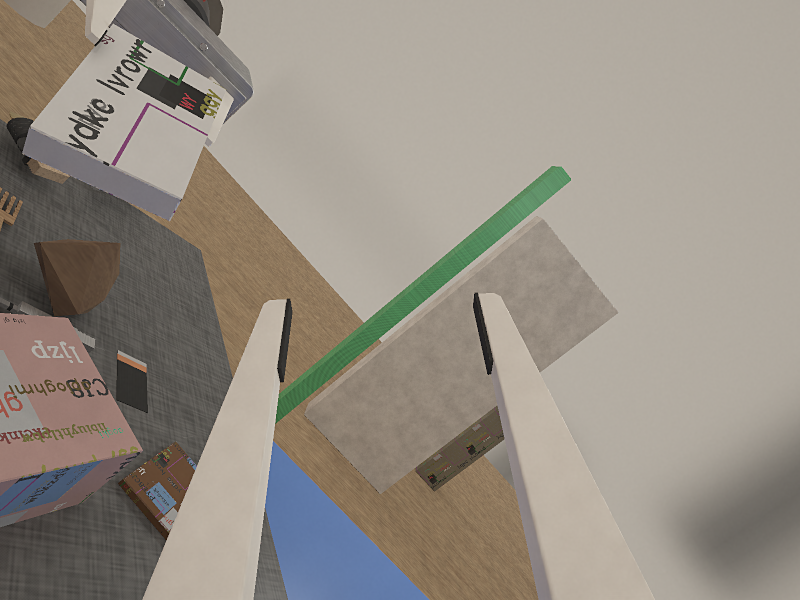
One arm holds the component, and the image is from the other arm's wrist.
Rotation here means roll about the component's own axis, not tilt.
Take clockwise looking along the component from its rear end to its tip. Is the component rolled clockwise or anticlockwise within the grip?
Clockwise
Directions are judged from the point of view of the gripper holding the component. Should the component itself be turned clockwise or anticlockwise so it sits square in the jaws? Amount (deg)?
18° anticlockwise
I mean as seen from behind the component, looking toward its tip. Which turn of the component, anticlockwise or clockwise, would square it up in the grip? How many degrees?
18° anticlockwise
